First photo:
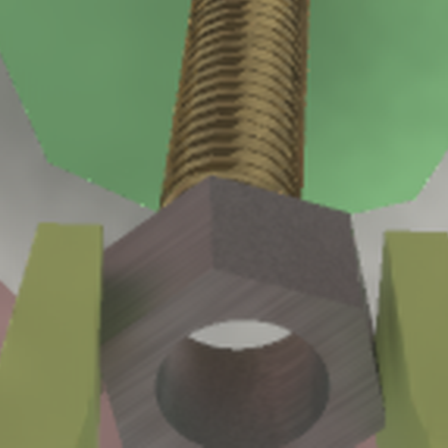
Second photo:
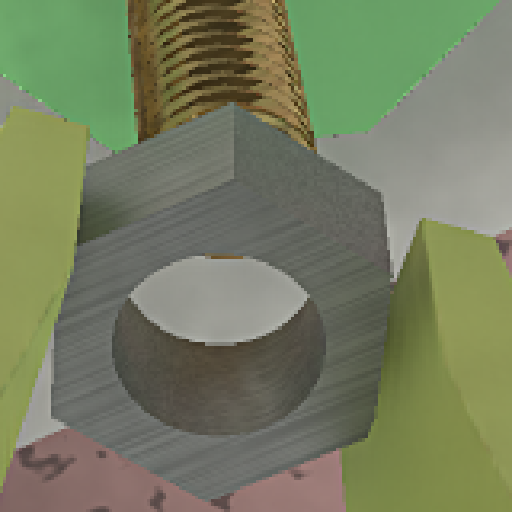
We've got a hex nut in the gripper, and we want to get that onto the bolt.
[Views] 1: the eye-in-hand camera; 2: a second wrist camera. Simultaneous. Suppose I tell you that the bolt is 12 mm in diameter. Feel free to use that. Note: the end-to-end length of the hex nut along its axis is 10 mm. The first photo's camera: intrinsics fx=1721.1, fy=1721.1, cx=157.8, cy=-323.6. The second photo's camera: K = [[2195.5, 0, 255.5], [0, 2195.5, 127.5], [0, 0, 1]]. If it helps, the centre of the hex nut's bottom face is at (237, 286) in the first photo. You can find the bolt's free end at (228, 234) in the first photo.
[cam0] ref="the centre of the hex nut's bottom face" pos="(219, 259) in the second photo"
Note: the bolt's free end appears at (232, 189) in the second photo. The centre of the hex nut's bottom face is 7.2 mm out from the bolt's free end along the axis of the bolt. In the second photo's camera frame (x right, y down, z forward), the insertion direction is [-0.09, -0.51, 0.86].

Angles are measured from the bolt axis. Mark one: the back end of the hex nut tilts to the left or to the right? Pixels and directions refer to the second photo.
left
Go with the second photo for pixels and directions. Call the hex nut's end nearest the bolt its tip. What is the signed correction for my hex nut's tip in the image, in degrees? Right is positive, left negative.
-4°
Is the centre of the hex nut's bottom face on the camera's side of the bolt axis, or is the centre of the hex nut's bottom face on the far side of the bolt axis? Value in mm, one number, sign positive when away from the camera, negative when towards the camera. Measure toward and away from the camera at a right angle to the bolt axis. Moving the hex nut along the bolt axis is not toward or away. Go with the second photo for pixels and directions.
+0.4
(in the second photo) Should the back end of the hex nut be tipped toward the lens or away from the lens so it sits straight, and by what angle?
Away from the lens, 5°
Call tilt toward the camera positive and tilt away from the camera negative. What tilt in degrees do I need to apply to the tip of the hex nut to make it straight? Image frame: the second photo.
+5°
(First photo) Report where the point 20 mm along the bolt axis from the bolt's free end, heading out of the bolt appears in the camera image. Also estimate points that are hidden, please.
(210, 418)
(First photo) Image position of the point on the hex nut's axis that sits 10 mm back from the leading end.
(242, 386)
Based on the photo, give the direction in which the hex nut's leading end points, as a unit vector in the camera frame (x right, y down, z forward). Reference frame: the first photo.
[0.01, -0.39, 0.92]
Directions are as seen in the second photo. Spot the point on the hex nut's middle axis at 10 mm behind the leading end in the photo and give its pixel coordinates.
(219, 345)
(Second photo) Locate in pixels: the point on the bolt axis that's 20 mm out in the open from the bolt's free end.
(259, 375)
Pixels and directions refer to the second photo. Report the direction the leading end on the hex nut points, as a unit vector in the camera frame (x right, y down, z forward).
[-0.01, -0.45, 0.89]
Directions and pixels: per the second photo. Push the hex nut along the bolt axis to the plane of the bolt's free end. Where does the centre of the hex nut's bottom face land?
(211, 197)
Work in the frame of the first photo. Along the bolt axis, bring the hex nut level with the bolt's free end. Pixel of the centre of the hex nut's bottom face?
(242, 226)
